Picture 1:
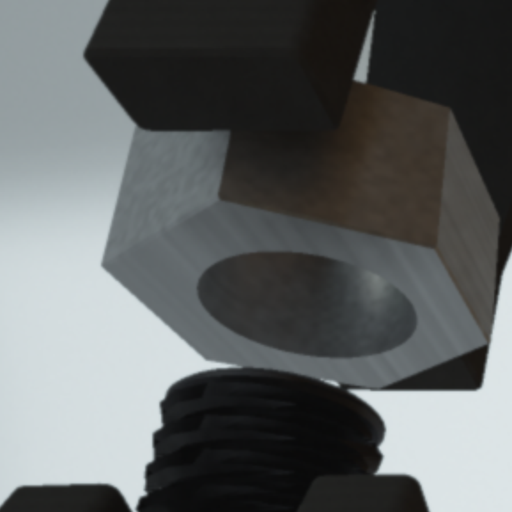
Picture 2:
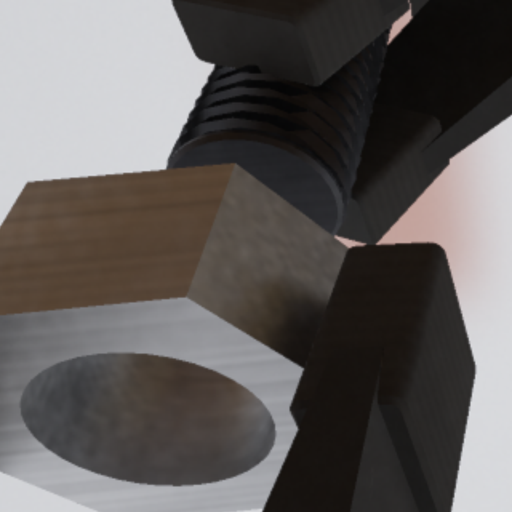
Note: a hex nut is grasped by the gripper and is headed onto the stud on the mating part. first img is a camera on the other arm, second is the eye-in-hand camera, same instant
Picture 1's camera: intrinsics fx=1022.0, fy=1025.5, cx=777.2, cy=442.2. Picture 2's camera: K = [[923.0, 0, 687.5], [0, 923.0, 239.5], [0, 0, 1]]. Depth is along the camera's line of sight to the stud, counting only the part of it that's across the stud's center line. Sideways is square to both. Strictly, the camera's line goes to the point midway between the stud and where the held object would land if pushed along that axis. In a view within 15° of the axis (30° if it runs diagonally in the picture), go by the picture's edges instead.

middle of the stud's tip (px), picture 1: (280, 412)
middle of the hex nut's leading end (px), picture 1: (311, 309)
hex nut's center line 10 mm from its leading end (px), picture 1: (323, 228)
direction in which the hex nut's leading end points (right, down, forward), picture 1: [0.06, 0.91, -0.40]
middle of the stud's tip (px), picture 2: (254, 203)
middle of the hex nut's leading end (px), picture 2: (201, 287)
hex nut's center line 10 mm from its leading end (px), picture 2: (174, 364)
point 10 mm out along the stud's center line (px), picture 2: (232, 264)
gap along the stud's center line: 13 mm
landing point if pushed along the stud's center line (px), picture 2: (233, 207)
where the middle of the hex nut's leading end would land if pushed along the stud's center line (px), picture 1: (289, 423)
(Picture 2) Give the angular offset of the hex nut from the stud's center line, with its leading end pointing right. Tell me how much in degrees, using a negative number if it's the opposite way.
-1
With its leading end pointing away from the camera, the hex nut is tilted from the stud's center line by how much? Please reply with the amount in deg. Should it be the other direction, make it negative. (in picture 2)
-1
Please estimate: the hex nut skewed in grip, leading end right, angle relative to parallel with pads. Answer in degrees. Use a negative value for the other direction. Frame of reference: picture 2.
-4
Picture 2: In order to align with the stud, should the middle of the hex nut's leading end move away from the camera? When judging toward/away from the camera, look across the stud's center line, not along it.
no
